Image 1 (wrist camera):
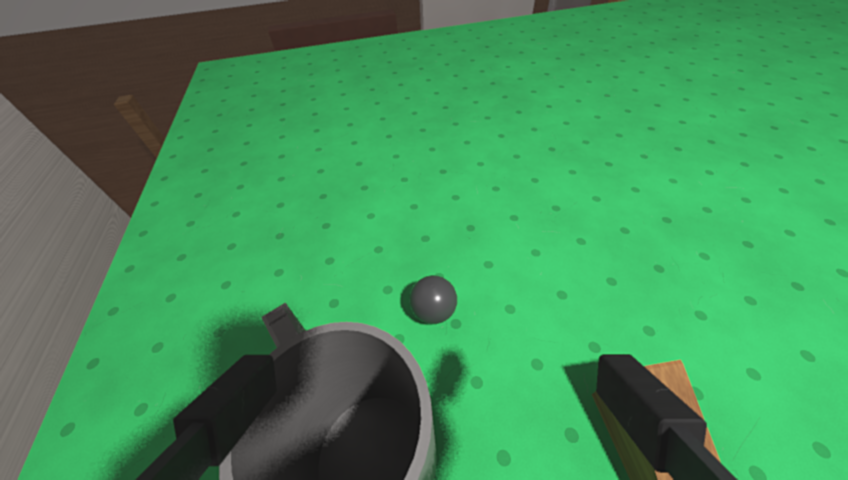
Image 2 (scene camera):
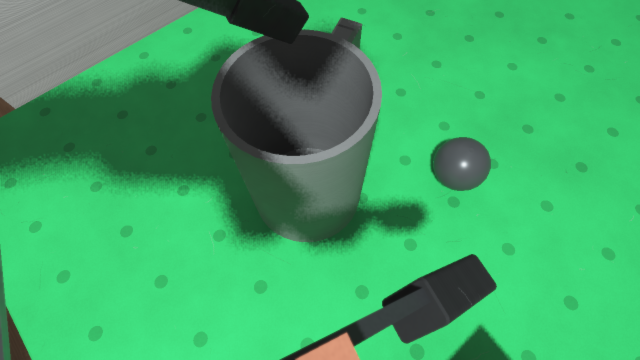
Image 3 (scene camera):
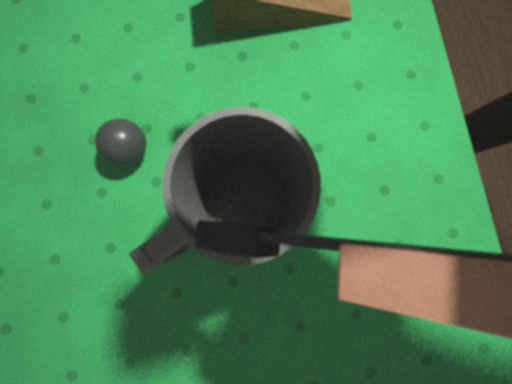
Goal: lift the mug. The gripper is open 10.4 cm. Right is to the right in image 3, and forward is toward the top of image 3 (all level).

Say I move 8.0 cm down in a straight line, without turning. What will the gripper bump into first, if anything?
The mug
